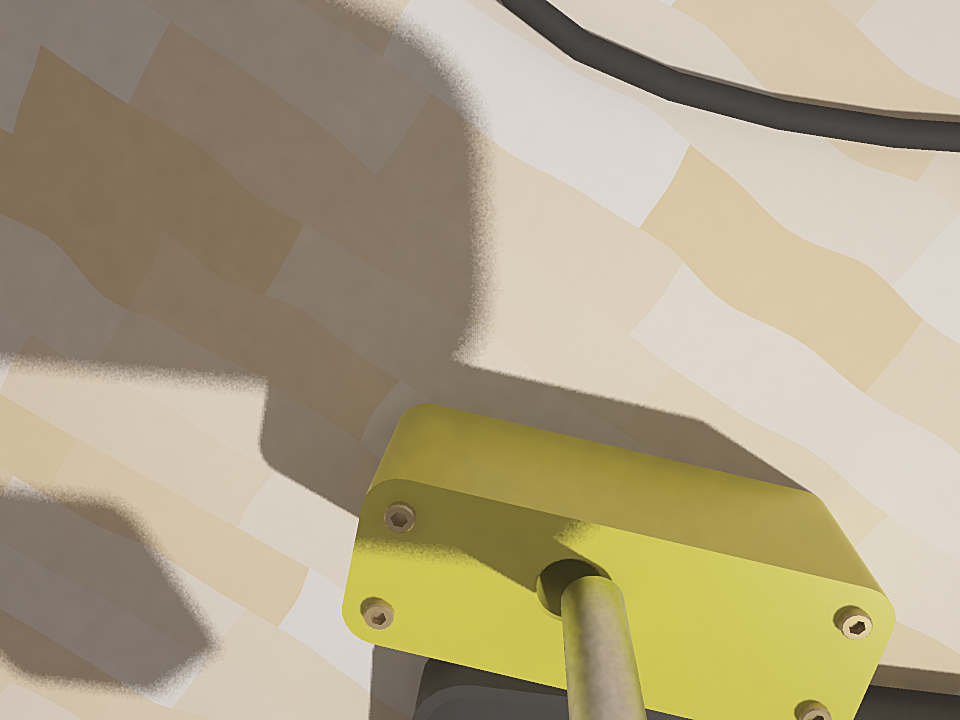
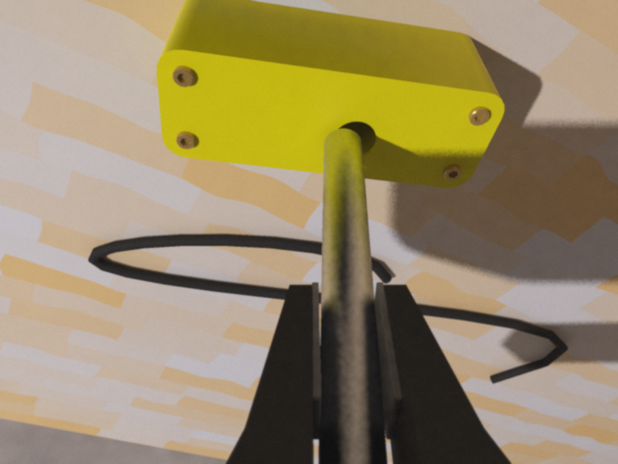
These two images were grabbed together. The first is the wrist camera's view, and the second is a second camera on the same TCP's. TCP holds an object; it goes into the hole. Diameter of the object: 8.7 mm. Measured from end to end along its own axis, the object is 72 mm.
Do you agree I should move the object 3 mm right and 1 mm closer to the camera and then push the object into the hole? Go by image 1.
No. That move goes the wrong way. Tilt the object's back end 2.4° closer to the camera, pivoting on its tip. Shift the object 3 mm left and 1 mm closer to the camera. Then guide it straight in.
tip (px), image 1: (592, 602)
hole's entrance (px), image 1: (570, 590)
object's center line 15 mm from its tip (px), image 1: (602, 679)
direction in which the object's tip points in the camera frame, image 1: [0.04, -0.34, 0.94]
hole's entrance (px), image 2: (355, 140)
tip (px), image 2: (342, 144)
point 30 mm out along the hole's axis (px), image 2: (366, 235)
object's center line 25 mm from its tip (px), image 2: (345, 220)
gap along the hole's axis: 2 mm
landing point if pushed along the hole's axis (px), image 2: (342, 139)
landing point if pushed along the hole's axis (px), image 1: (591, 594)
